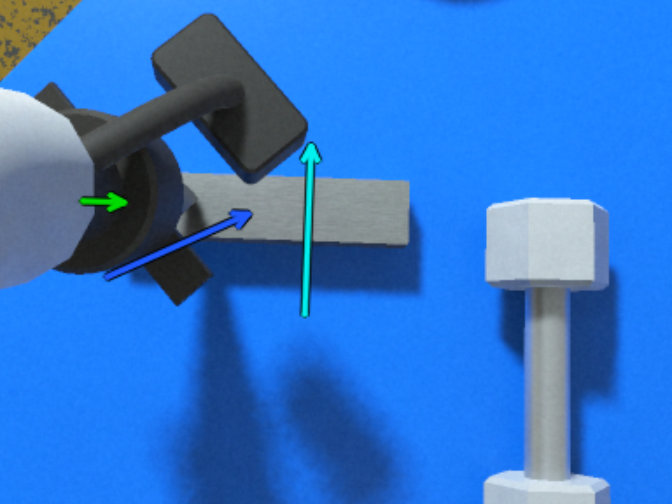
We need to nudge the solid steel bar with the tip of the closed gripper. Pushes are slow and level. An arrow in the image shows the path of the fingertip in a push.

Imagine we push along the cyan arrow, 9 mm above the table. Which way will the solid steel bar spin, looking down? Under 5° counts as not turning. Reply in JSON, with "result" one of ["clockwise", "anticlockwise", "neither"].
{"result": "anticlockwise"}
